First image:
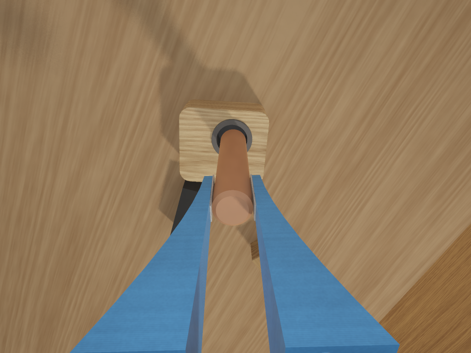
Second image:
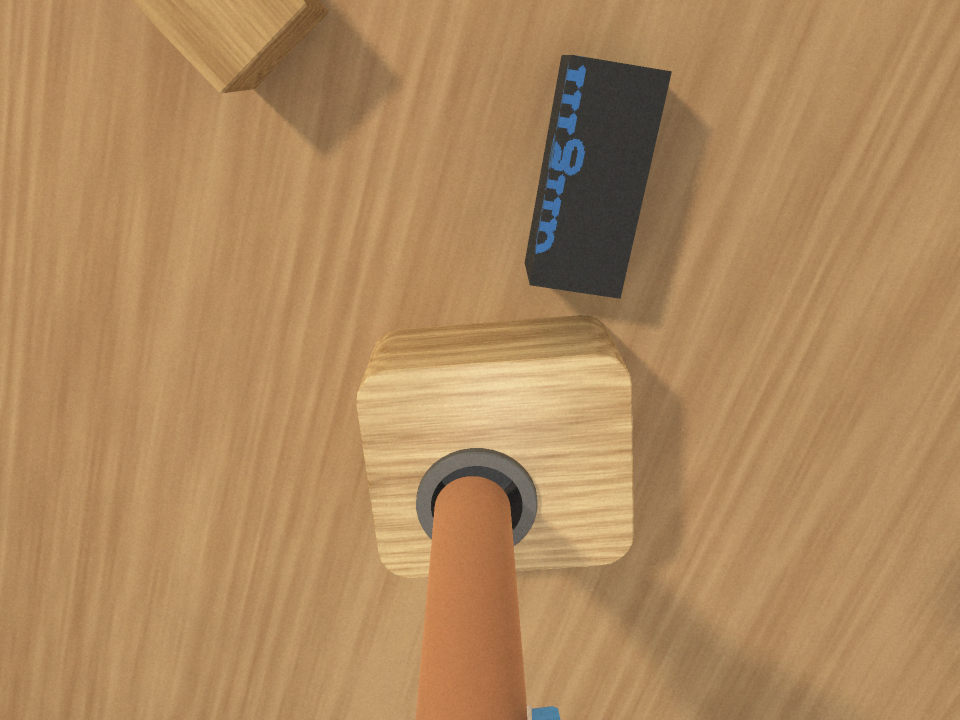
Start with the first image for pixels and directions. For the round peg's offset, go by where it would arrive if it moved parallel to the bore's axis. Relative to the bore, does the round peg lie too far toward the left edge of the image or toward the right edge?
It lies too far toward the right edge.
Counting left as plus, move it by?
1.0 mm
